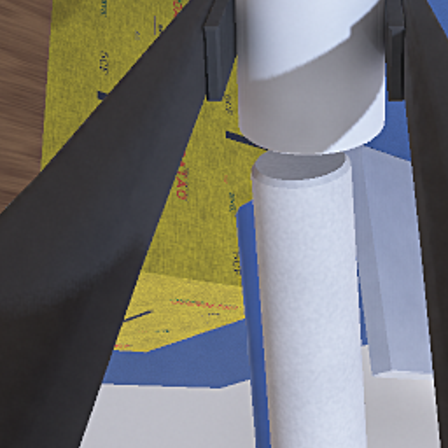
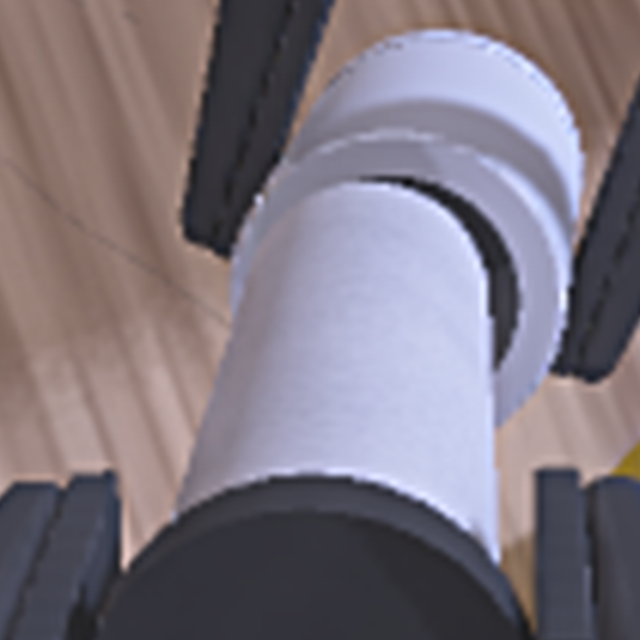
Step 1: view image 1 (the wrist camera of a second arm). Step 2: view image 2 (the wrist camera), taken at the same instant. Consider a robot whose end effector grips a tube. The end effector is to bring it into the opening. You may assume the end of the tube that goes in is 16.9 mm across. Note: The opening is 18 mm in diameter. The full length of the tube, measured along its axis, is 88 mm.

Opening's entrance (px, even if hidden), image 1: [311, 122]
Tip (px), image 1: [300, 160]
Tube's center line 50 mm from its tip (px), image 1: [317, 427]
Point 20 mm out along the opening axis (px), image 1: [313, 230]
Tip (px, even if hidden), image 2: [367, 298]
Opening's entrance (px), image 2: [396, 298]
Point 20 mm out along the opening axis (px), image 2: [370, 371]
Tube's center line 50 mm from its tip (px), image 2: [341, 493]
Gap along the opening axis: 6.3 mm
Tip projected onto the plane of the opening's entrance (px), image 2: [375, 276]
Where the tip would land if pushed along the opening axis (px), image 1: [300, 125]
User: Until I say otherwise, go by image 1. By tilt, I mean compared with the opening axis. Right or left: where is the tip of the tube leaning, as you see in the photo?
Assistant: left
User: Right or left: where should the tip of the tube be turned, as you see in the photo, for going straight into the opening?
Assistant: right
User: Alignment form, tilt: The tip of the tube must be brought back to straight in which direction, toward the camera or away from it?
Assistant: The tip must be brought back 3.0° toward the camera.
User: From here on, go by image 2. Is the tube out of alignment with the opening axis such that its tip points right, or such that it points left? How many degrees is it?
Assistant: Left, 3.7°
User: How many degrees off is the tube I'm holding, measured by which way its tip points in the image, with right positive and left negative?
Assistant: -3.7°
